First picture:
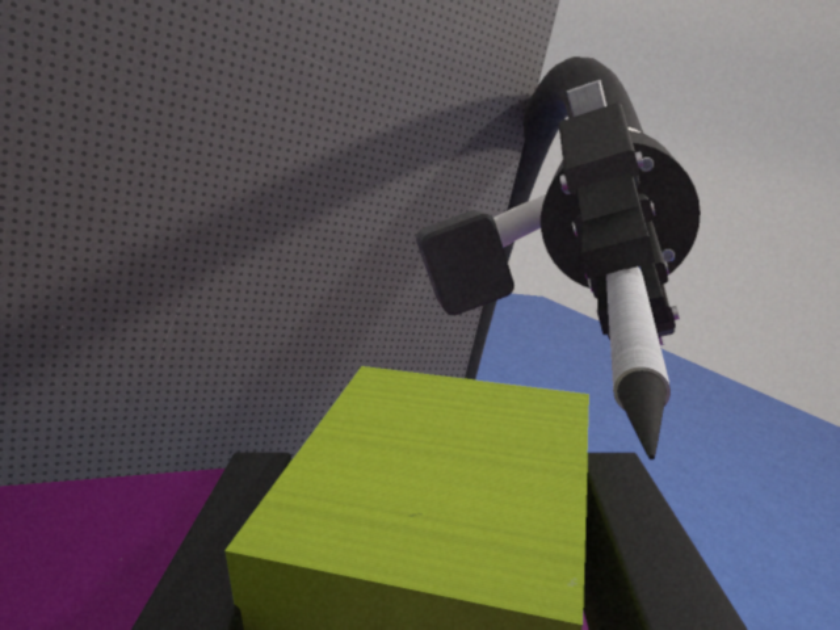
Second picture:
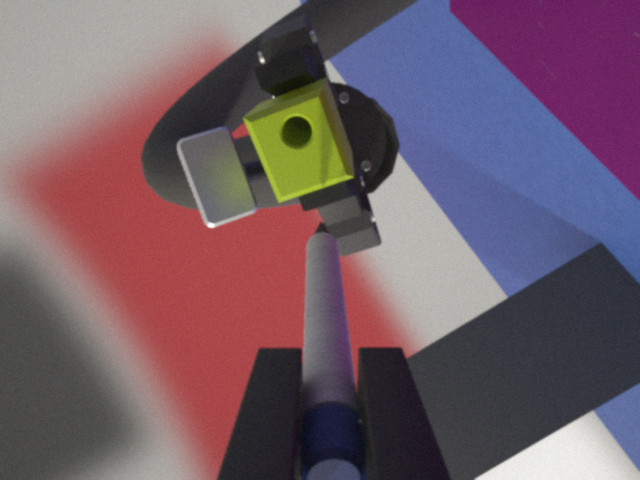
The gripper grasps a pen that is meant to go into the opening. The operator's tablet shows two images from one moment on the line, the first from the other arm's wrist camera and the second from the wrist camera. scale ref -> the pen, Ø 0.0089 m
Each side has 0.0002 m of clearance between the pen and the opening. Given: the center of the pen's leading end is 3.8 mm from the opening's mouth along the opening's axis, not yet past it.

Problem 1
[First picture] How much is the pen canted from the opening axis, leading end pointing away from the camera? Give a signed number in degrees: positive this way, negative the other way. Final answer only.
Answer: -4
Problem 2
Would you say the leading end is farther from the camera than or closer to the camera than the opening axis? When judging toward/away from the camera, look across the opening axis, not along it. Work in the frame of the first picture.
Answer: closer
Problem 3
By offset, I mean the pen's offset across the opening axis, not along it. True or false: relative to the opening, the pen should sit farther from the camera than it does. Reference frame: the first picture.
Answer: True
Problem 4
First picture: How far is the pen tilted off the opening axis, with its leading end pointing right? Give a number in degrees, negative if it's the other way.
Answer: 0
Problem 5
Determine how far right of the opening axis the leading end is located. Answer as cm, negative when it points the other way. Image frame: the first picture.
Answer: 2.9
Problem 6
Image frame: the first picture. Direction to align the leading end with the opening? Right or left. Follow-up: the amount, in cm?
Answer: 2.9 cm left
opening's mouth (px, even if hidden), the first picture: [433, 457]
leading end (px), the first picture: [651, 457]
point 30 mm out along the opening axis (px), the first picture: [472, 362]
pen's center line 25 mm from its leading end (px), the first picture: [639, 379]
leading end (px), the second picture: [321, 222]
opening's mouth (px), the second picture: [296, 131]
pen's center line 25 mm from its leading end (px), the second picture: [322, 254]
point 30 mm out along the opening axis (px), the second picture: [286, 154]
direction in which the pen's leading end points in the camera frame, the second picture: [-0.01, -0.38, 0.93]
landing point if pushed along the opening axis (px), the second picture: [321, 218]
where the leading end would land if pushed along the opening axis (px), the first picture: [653, 474]
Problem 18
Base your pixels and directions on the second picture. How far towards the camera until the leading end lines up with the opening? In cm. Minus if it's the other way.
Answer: 2.6
